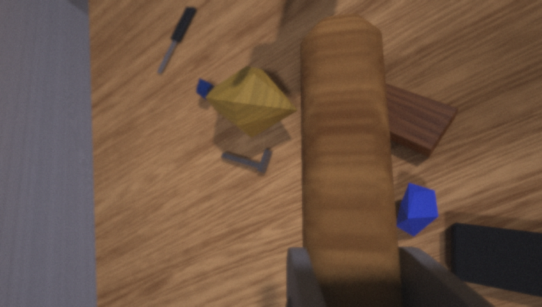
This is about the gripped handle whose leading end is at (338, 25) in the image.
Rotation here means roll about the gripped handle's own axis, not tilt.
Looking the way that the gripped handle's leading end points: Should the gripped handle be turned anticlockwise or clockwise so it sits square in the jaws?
clockwise
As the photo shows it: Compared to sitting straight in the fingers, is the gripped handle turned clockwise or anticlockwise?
anticlockwise
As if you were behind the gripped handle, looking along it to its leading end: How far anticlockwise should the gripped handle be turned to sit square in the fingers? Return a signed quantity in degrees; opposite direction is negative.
-13
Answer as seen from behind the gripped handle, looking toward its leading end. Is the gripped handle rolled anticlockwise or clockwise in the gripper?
anticlockwise
